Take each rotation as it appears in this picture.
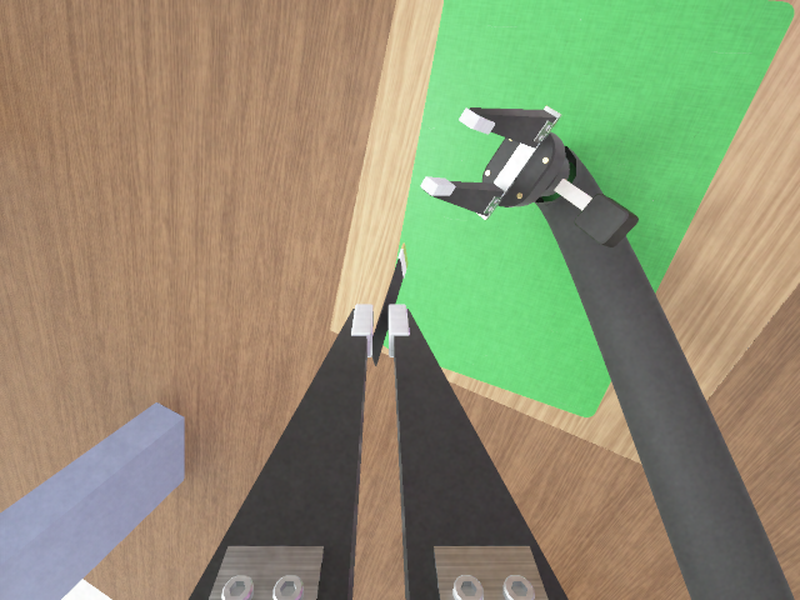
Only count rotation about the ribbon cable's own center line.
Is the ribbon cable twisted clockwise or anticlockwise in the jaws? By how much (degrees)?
Anticlockwise, 9 deg

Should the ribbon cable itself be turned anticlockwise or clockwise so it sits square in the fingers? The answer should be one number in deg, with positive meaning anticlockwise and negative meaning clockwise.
-9
